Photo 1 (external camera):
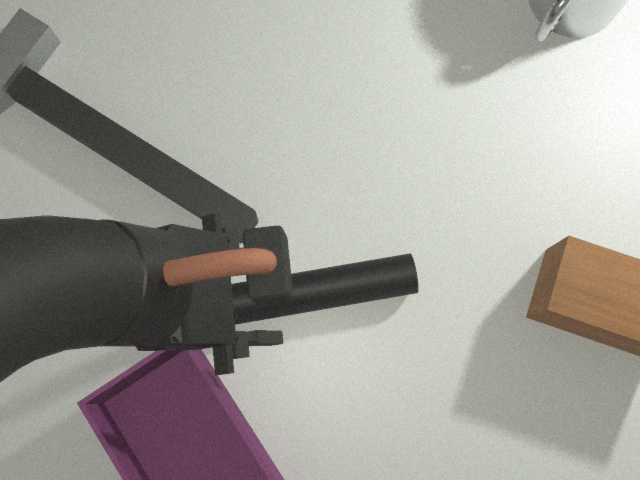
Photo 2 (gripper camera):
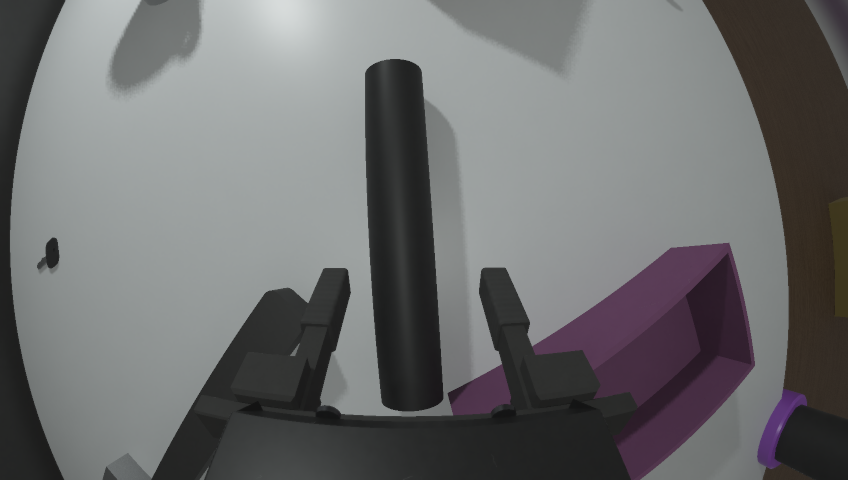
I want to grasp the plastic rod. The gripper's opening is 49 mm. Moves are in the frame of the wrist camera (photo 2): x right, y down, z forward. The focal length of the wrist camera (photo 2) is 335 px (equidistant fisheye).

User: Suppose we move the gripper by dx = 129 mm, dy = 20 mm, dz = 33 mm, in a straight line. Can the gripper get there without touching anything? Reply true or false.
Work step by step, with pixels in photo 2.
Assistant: Path of the gripper's tip: [414, 281] to [647, 303]
Height above the table: 56 mm to 25 mm
After 70 mm, a finger hits the tray at [638, 327].
Answer: false

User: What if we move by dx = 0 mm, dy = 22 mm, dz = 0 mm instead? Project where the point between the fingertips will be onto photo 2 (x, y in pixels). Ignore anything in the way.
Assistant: [414, 338]
